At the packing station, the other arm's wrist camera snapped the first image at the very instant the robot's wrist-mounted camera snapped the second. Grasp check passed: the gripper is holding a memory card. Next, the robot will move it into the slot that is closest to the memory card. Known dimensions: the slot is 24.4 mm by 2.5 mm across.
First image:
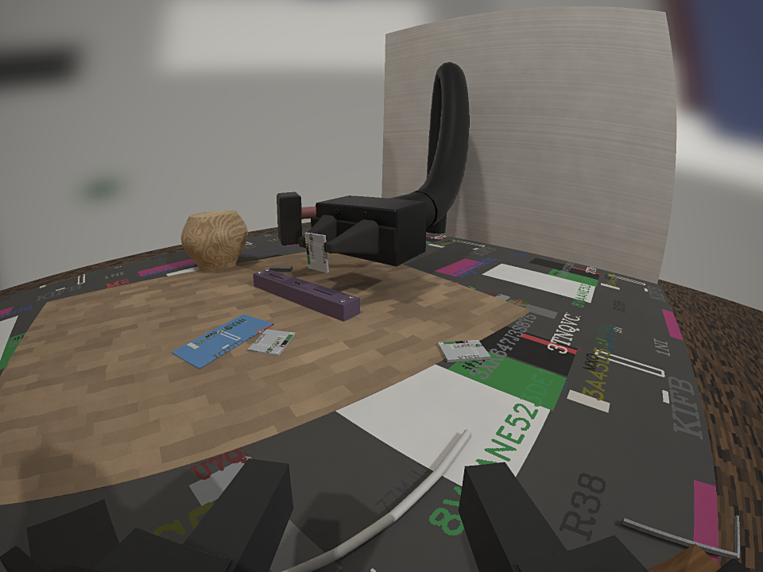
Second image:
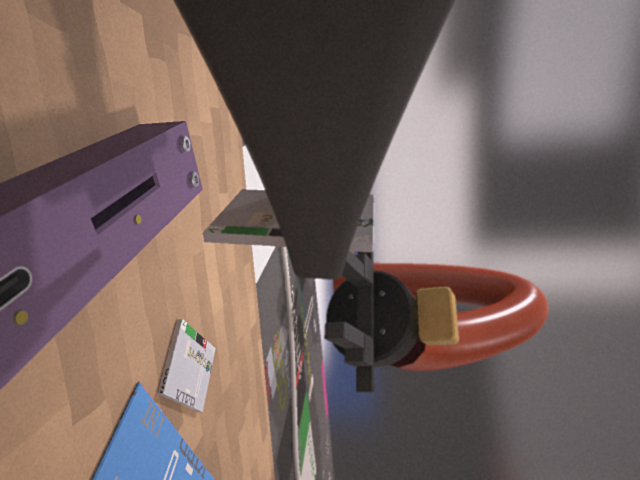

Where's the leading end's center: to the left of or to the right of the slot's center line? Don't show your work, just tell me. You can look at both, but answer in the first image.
left
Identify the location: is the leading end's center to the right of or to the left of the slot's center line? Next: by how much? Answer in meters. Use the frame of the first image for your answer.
0.0026 m left
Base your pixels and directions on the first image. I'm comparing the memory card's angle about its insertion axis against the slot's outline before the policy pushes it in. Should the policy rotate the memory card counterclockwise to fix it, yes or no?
Yes.
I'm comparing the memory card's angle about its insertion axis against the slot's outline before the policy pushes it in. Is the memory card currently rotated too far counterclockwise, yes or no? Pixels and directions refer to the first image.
No.
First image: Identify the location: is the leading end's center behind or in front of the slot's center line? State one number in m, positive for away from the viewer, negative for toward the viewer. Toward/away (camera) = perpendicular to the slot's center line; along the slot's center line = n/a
-0.0030
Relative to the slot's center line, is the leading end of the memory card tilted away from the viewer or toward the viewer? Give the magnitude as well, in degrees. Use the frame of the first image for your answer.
2° away
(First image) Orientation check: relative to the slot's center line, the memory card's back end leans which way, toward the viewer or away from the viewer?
toward
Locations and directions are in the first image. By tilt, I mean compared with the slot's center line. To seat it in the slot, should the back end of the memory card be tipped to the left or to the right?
right
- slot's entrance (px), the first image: [322, 291]
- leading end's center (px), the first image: [318, 270]
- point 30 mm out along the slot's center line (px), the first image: [321, 258]
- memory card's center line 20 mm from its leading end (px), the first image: [316, 247]
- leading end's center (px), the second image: [224, 212]
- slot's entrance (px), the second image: [130, 199]
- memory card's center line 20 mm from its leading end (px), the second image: [316, 217]
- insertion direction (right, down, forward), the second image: [-0.99, 0.03, 0.13]
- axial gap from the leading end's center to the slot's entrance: 0.0205 m
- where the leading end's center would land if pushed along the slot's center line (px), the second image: [136, 215]
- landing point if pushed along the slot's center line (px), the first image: [319, 292]
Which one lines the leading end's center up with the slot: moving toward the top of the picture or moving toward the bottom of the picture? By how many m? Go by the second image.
0.0036 m up
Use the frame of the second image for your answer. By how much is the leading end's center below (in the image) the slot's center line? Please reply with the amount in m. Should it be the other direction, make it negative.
0.0036
